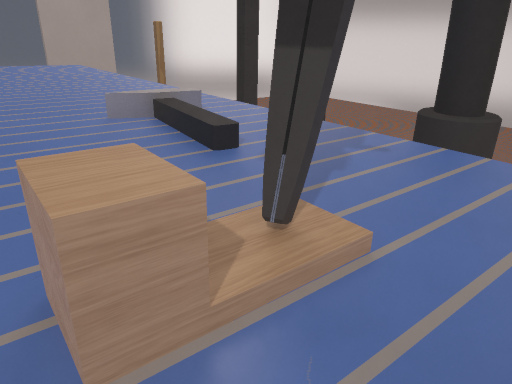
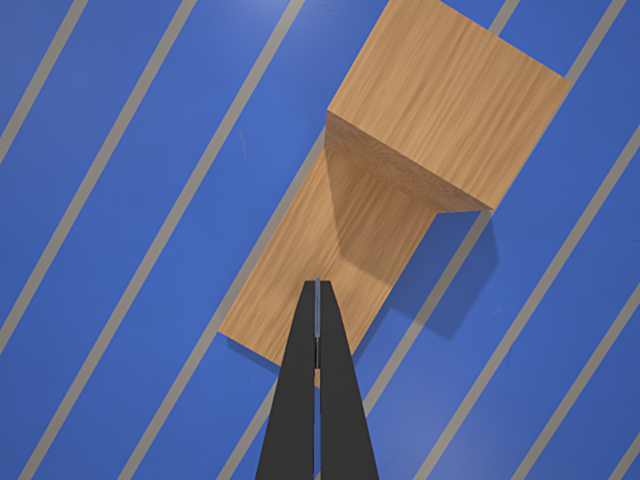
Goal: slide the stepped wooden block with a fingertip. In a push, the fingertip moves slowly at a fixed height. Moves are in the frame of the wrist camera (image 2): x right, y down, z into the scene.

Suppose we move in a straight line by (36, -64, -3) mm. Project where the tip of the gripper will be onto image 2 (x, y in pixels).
(406, 136)

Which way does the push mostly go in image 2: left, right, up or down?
up

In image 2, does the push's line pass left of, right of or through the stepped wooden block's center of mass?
Through it

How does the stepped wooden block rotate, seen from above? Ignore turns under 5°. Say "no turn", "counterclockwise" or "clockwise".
no turn
